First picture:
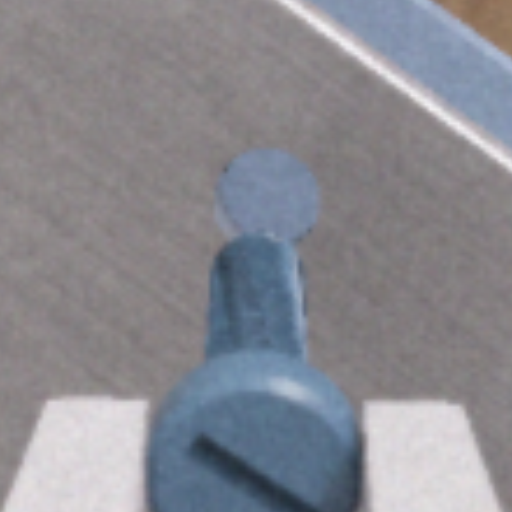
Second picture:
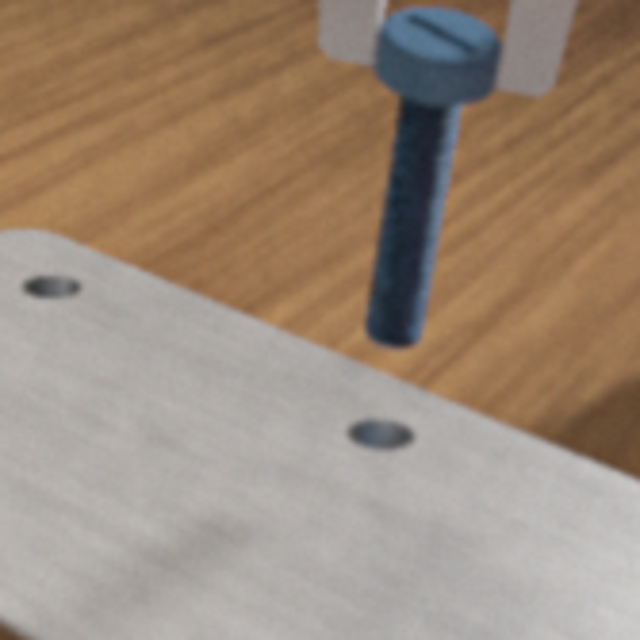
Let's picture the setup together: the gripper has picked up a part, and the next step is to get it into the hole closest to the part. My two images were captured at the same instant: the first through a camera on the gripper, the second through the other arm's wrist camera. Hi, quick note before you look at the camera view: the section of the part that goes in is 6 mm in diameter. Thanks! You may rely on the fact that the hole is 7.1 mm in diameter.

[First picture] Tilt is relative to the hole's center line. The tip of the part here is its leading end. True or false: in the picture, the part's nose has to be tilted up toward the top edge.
False
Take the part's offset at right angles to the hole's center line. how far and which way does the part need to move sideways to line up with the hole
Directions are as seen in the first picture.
0.7 mm left
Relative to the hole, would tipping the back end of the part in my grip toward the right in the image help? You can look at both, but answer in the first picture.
No
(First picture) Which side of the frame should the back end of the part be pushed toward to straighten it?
Left
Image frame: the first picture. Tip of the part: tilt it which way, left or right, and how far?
5° to the right
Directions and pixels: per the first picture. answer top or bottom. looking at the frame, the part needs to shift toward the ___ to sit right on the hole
top
